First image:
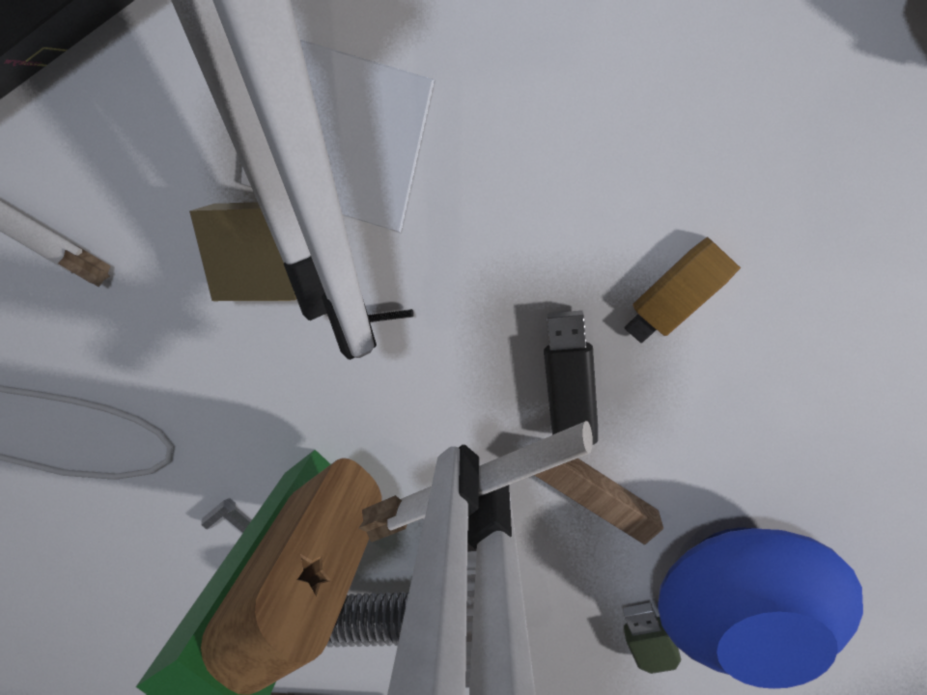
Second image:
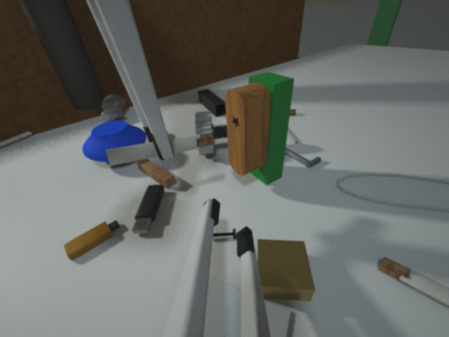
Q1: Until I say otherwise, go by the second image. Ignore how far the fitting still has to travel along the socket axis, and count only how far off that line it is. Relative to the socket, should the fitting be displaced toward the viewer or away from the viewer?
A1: Toward the viewer
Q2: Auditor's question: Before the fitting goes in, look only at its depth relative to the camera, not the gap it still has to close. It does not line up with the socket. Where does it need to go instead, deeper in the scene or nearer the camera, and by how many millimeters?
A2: Nearer the camera, 3.6 mm
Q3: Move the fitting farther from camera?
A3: No
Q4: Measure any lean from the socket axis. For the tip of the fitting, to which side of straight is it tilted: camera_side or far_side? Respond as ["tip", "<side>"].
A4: ["tip", "camera_side"]
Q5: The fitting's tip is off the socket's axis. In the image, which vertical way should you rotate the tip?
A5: Up
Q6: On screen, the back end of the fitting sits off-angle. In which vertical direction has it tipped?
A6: Up
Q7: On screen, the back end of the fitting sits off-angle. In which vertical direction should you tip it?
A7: Down
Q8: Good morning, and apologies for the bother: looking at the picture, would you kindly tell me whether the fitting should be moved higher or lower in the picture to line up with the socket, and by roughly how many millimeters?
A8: Higher, by 5.4 mm
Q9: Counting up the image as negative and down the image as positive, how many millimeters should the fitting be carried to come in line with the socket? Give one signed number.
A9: -5.4 mm
